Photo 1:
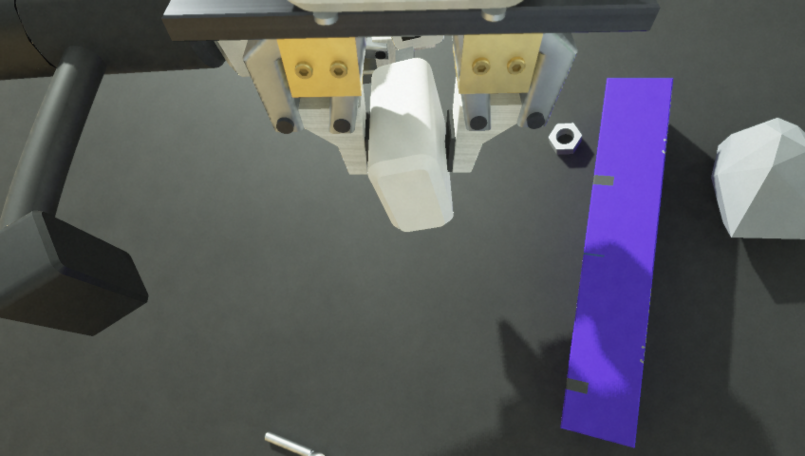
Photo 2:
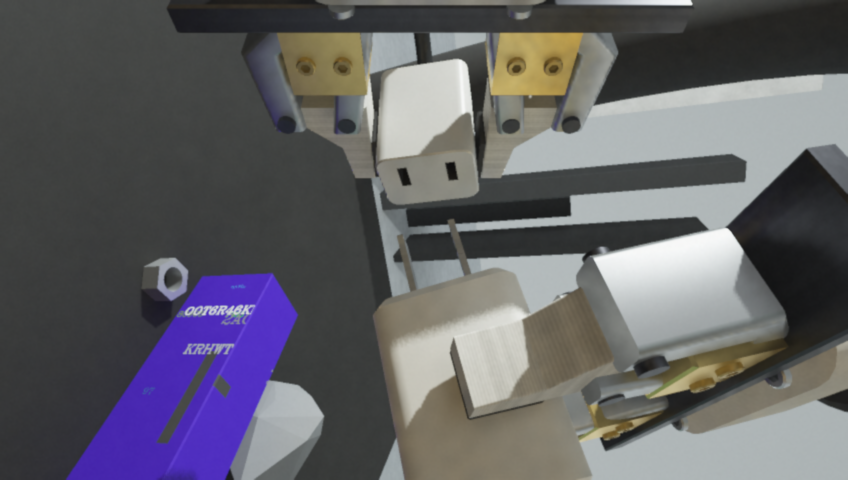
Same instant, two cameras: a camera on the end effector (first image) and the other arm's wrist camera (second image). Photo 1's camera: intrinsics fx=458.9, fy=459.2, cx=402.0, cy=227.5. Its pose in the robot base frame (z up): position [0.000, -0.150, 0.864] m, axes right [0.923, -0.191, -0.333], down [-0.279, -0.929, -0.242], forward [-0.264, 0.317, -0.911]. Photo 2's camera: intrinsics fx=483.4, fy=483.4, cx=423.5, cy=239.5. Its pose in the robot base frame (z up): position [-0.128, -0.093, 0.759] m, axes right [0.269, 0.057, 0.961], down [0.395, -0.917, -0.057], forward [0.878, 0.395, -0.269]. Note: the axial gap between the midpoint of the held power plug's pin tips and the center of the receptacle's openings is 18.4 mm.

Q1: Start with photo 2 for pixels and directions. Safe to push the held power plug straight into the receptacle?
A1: No. Swing the held power plug's rear end 13° to the left, pivoting on its leading end. Then push it straight in.
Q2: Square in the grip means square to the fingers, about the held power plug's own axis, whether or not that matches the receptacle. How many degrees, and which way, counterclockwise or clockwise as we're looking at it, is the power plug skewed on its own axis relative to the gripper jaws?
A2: 14 degrees counterclockwise
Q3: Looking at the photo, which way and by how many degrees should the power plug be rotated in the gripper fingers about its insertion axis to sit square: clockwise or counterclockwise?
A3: clockwise, 14°
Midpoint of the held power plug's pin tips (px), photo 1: (409, 64)
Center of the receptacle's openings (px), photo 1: (407, 24)
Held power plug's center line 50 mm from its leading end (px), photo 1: (412, 170)
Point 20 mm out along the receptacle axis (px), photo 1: (409, 67)
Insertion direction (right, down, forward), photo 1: [-0.03, -0.93, 0.37]
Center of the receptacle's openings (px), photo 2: (427, 174)
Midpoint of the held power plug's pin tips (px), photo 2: (426, 232)
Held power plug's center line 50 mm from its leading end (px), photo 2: (487, 446)
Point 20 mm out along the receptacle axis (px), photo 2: (428, 238)
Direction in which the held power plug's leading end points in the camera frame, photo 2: [-0.23, -0.82, 0.52]
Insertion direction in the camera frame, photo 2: [-0.01, -0.85, 0.53]
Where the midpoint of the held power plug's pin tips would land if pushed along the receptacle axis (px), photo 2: (426, 174)
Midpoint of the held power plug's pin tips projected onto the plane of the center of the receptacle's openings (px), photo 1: (407, 25)
